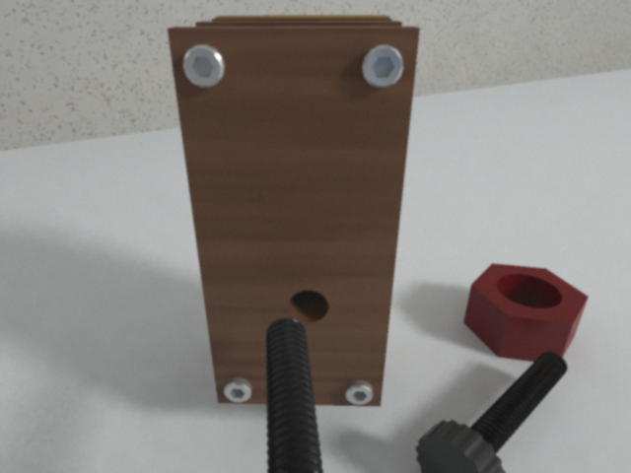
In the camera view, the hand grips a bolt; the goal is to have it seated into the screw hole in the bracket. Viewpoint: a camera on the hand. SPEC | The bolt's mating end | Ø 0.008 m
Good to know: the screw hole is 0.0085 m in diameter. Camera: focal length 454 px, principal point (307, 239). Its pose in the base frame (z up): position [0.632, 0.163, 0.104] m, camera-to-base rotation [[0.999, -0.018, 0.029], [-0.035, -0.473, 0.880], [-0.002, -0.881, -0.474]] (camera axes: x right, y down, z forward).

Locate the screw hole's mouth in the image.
(308, 306)
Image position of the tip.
(285, 332)
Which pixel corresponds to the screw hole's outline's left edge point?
(288, 305)
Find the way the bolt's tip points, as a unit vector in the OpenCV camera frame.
[-0.09, -0.48, 0.87]
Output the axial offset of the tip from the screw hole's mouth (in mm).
8.1
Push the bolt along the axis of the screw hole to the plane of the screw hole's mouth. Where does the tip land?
(288, 307)
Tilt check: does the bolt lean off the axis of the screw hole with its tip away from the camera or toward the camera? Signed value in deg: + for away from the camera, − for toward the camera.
0
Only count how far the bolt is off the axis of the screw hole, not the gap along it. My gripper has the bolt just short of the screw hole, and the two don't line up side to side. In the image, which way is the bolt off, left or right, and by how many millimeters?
Left, 4.2 mm
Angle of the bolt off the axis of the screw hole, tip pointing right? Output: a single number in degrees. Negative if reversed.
-7
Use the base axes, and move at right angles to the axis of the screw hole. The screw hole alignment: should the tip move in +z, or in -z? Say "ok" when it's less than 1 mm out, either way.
ok
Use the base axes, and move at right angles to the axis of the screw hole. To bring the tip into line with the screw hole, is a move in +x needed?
Yes
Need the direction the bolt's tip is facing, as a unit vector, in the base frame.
[-0.05, 1.00, 0.01]
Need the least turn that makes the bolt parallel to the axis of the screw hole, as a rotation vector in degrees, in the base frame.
[-1, 0, -7]
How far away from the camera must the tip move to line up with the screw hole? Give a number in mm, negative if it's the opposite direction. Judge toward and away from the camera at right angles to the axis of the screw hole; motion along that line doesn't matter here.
-0.6
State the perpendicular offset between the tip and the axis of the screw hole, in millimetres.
4.3
